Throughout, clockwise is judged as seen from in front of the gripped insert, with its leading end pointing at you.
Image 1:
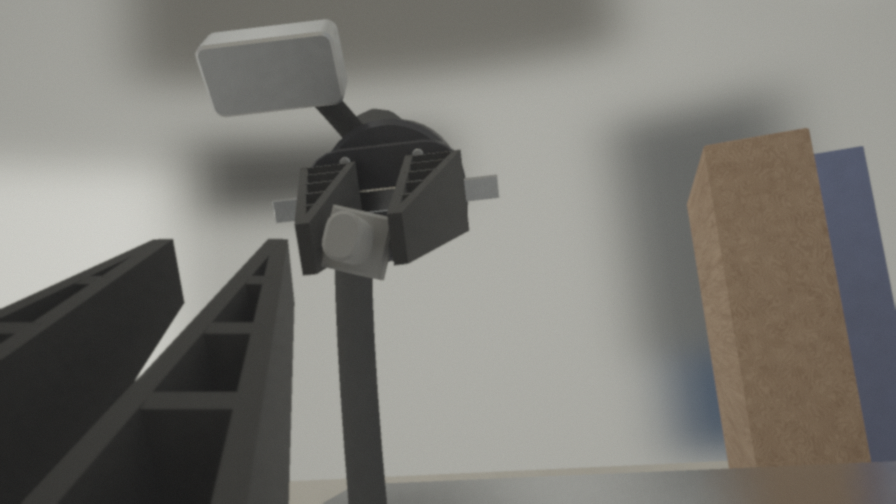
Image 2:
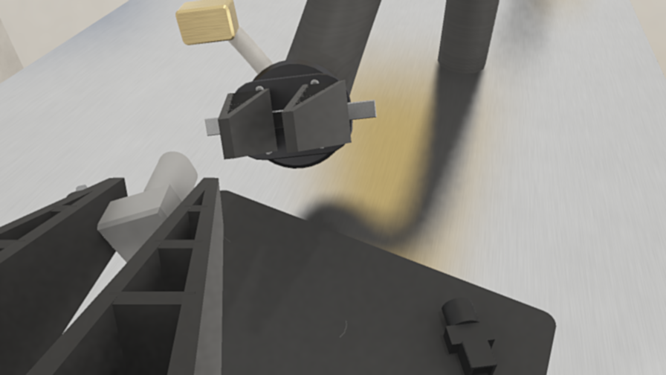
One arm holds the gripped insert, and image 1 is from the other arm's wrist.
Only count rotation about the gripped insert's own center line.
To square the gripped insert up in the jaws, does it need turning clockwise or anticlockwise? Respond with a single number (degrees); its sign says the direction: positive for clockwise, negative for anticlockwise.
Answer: -19.2
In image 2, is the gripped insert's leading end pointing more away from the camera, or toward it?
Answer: Away
